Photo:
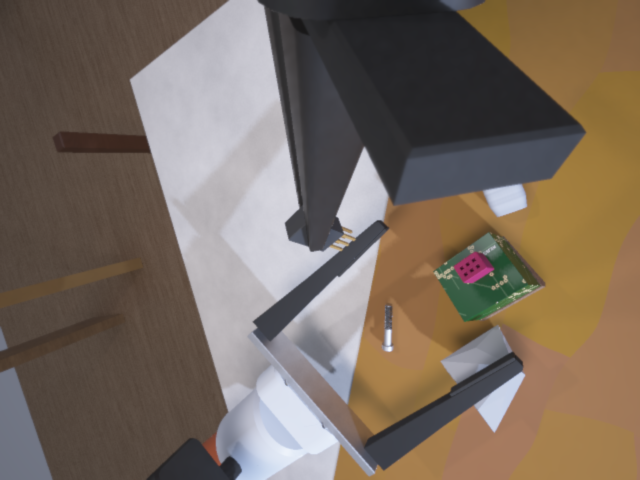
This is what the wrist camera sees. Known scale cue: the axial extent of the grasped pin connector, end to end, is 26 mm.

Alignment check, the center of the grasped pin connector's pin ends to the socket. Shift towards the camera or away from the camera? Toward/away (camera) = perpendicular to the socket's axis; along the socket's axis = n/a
Towards
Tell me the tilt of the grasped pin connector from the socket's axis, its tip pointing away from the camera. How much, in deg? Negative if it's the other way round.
-4
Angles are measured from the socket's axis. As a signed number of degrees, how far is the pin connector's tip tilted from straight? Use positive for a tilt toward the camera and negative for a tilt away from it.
+4°
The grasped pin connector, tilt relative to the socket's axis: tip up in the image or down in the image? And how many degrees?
Down, 8 degrees
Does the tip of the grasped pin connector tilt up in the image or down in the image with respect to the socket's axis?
Down
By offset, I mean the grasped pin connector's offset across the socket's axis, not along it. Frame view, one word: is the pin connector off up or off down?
up
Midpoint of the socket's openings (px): (469, 267)
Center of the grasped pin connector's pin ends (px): (346, 240)
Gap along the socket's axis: 69.4 mm
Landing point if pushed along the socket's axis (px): (431, 255)
